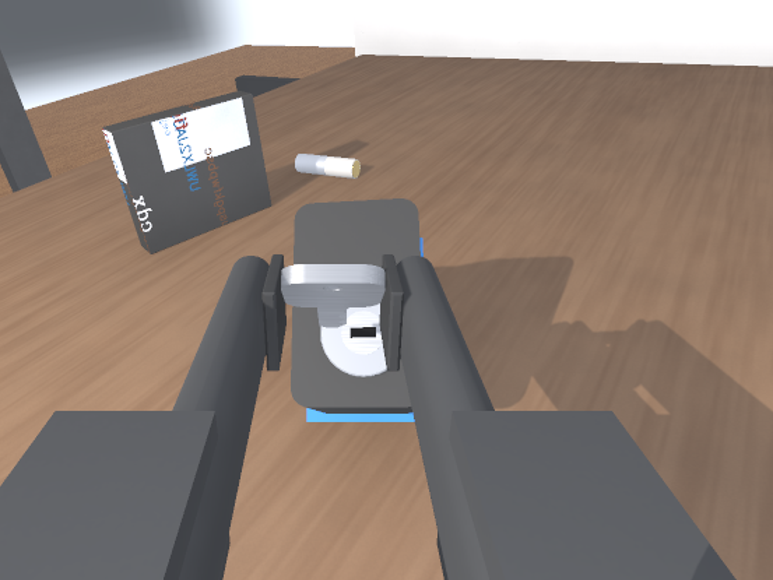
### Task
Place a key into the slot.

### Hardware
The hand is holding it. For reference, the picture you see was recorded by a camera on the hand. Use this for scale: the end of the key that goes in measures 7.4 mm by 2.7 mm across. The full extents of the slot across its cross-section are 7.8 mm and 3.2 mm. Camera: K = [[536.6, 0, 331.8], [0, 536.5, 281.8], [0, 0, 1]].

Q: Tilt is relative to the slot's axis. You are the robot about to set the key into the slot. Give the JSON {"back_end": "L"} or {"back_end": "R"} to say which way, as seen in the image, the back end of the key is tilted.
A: {"back_end": "R"}

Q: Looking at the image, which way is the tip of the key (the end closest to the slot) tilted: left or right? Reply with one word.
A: left

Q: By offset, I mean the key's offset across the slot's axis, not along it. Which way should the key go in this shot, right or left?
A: It should go right.
